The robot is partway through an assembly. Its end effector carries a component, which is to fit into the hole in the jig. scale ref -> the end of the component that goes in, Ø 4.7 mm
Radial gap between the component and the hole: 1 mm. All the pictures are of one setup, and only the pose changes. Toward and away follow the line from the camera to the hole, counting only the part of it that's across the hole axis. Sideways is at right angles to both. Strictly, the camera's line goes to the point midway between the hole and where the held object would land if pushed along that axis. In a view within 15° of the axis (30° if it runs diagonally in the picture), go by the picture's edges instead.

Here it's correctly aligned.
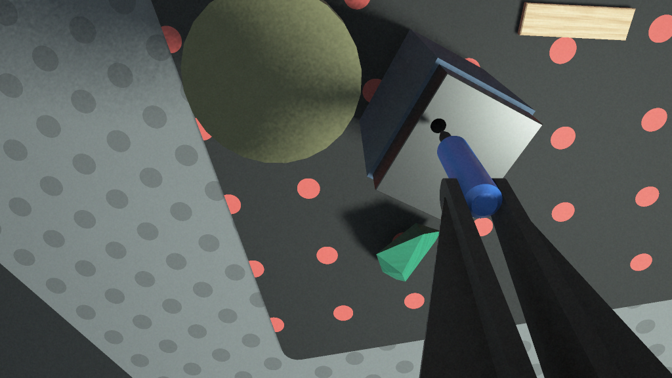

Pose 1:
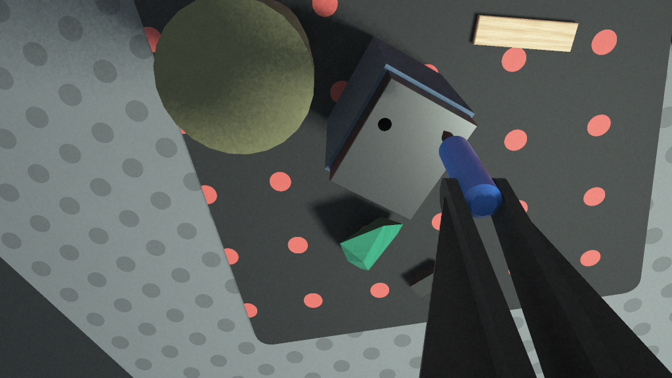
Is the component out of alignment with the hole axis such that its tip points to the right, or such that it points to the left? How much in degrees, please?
1 degree right
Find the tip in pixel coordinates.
[444, 131]
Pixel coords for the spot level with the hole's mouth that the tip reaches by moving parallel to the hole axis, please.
[431, 109]
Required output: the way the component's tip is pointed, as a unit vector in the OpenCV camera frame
[0.02, -0.45, 0.89]

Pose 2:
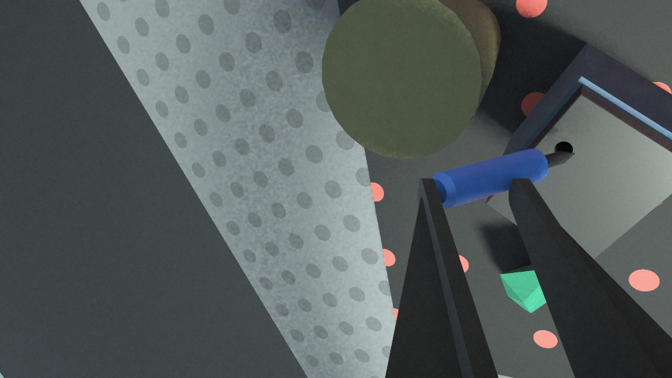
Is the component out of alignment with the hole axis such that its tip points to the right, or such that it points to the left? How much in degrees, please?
35 degrees right
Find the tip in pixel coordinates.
[574, 153]
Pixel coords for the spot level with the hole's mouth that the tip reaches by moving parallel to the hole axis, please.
[575, 143]
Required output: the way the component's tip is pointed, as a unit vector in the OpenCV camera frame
[0.88, -0.22, 0.42]

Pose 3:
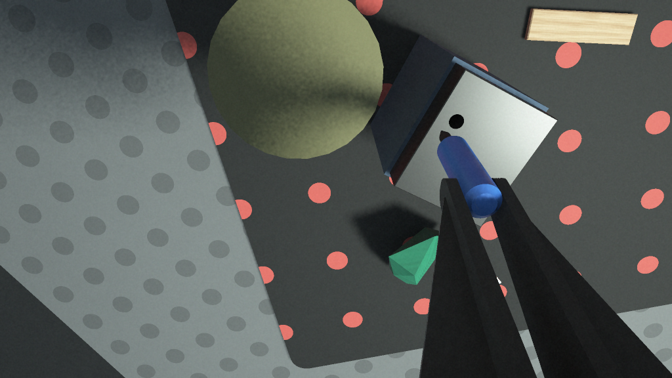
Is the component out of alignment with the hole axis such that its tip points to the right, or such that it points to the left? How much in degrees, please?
1 degree right
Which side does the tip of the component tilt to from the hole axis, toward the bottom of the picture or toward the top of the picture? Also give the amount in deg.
2 degrees up
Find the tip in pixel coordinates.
[441, 131]
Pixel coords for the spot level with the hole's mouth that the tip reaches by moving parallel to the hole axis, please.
[435, 122]
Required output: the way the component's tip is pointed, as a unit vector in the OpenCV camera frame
[0.00, -0.45, 0.89]

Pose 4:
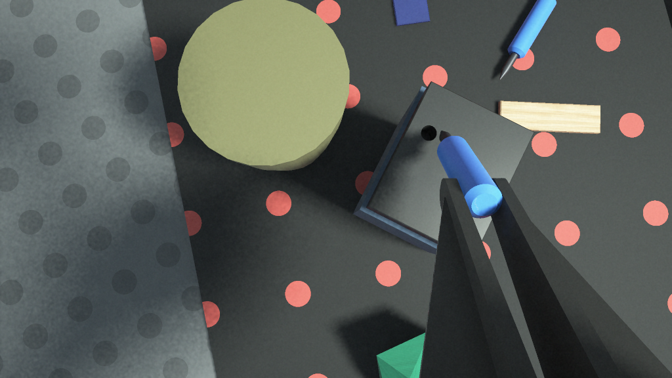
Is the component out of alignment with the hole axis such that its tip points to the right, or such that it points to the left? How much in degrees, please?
0 degrees
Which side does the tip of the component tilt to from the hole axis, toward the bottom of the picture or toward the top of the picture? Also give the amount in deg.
31 degrees up
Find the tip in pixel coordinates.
[441, 131]
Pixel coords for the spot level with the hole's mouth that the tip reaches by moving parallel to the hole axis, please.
[439, 133]
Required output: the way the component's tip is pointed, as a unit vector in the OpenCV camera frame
[0.00, -0.45, 0.89]

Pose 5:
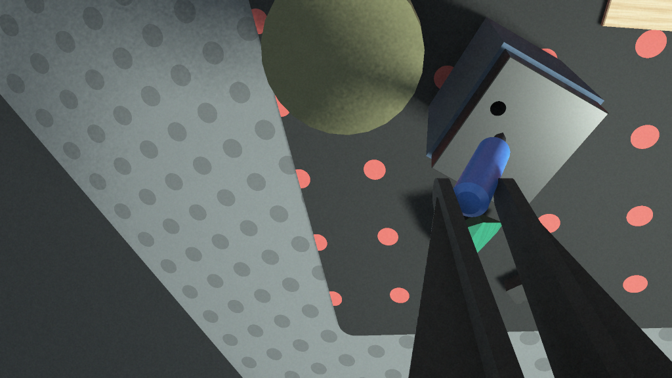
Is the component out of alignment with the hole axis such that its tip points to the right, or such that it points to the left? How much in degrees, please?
14 degrees right
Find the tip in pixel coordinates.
[502, 133]
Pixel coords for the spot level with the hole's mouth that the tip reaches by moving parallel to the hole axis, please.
[497, 117]
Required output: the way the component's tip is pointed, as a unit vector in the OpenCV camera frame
[0.45, -0.42, 0.79]

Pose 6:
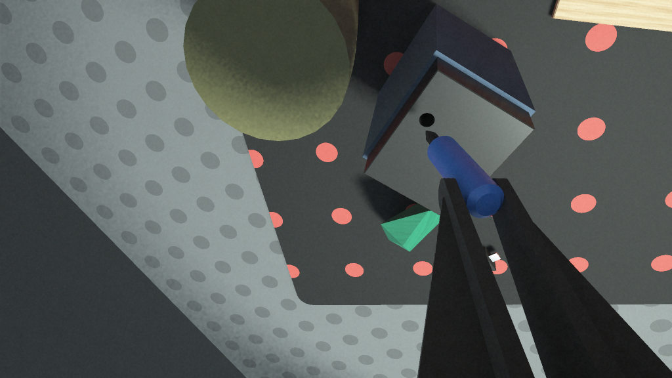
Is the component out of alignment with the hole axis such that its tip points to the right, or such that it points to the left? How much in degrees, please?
17 degrees left
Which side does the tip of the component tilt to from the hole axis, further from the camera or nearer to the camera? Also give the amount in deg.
6 degrees further
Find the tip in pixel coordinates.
[426, 131]
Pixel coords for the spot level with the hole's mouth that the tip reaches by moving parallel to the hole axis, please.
[426, 120]
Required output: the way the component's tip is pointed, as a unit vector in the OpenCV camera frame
[-0.12, -0.45, 0.88]

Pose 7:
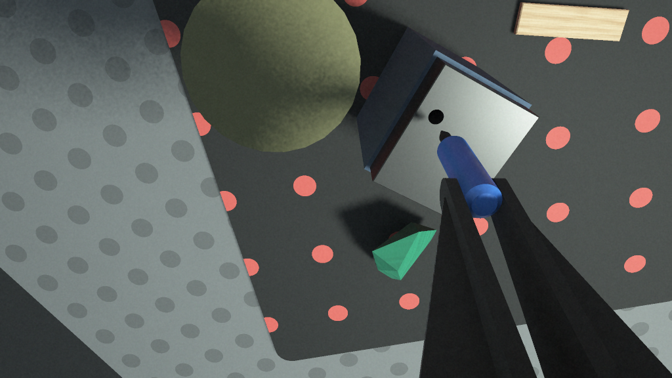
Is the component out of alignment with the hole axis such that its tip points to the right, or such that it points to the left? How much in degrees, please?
0 degrees
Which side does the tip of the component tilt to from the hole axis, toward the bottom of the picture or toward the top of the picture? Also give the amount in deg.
1 degree up
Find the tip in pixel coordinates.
[441, 131]
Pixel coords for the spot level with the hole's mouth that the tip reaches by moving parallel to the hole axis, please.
[436, 124]
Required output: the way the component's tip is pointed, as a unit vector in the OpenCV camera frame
[0.00, -0.45, 0.89]
